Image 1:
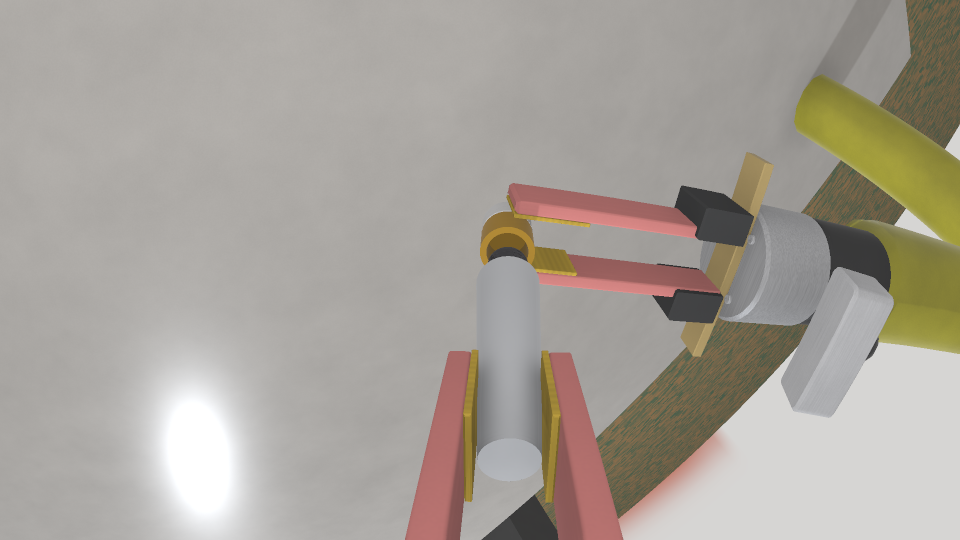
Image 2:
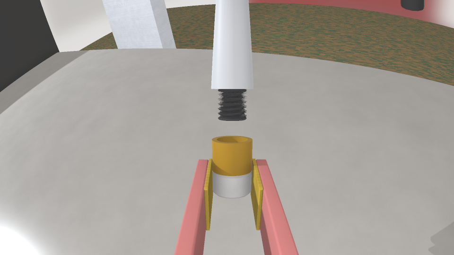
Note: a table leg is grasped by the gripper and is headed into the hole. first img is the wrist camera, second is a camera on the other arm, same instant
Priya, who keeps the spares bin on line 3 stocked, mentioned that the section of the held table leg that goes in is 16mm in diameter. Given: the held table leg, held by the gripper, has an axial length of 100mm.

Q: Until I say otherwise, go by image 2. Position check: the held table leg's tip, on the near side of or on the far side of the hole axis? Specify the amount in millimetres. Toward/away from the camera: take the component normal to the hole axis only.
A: 0.0 mm
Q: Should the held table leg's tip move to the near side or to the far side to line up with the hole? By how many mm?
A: 0.0 mm
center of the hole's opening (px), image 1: (507, 252)
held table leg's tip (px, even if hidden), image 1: (507, 264)
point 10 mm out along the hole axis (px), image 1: (507, 263)
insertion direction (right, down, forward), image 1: [0.04, -0.45, 0.89]
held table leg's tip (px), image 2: (232, 119)
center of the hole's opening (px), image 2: (232, 139)
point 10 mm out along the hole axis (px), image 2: (232, 121)
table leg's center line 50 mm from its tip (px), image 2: (232, 27)
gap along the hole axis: 11.1 mm
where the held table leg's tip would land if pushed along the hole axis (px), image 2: (232, 139)
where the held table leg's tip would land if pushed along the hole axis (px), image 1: (507, 252)
